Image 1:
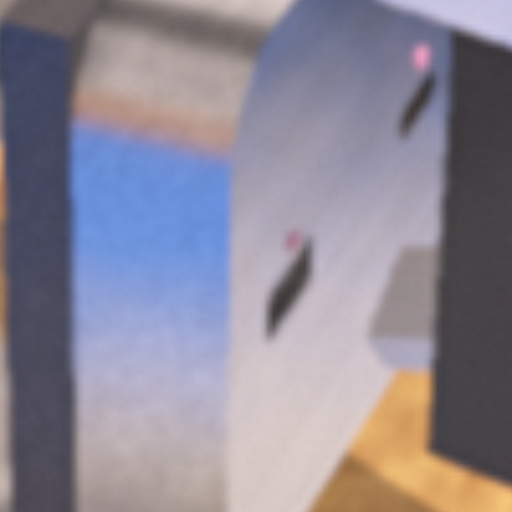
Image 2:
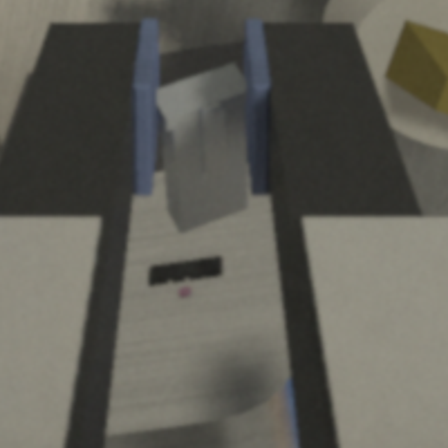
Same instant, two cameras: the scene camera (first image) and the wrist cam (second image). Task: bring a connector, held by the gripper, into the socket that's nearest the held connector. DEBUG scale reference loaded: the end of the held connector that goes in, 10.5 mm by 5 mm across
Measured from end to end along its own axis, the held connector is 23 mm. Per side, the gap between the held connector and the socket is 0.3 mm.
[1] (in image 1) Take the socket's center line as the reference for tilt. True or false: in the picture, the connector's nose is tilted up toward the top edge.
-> False
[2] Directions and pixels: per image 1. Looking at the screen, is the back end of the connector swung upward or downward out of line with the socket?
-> upward
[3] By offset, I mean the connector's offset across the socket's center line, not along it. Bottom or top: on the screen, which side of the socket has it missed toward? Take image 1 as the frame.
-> top
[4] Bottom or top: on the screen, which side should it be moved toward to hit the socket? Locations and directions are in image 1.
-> bottom
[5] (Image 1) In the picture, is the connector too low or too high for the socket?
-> It's too high in the picture.
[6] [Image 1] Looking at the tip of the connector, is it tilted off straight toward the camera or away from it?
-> Away
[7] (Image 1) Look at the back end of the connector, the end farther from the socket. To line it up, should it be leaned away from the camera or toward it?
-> Away
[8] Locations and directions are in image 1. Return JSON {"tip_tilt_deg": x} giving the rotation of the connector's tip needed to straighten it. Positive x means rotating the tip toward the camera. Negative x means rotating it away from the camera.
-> {"tip_tilt_deg": 18}
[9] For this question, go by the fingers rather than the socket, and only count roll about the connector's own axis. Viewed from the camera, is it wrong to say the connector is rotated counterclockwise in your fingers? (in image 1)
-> No
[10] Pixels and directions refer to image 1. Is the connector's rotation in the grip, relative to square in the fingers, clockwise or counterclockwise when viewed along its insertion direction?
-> Counterclockwise
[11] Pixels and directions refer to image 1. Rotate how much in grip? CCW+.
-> -24°
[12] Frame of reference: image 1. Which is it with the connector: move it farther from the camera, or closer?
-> Move it farther from the camera, 7.2 mm.
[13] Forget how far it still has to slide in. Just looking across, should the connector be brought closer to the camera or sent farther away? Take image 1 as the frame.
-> farther away
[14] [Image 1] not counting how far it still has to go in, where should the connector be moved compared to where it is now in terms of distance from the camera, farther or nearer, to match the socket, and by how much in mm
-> farther, 7.2 mm
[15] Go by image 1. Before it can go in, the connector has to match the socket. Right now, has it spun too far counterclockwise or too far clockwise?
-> counterclockwise
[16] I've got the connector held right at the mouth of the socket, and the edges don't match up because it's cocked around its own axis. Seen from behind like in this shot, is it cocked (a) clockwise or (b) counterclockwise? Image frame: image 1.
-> b
